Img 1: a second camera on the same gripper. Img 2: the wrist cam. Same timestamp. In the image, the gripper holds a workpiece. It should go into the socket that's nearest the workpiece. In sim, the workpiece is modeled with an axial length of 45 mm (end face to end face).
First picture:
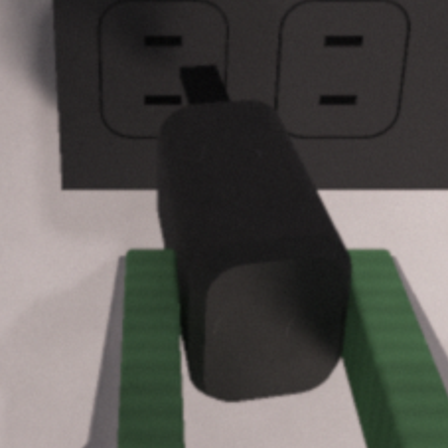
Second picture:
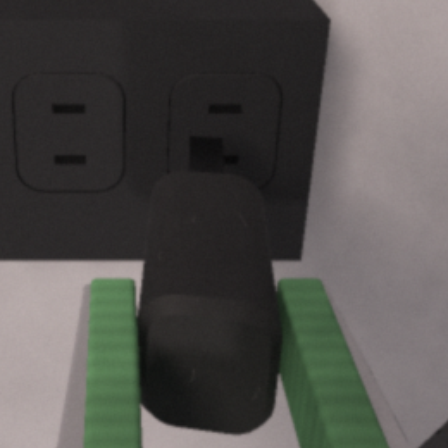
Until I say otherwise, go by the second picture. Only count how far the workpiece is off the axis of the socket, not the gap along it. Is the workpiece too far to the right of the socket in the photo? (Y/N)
N
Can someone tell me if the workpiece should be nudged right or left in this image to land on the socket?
It should be nudged right.
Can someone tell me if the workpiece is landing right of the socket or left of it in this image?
It's landing left of it.
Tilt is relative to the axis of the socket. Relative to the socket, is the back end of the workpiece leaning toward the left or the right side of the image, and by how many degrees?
Toward the left side, 7 degrees
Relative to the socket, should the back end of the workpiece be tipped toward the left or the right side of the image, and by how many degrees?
Toward the right side, 7 degrees
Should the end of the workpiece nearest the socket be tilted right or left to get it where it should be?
left
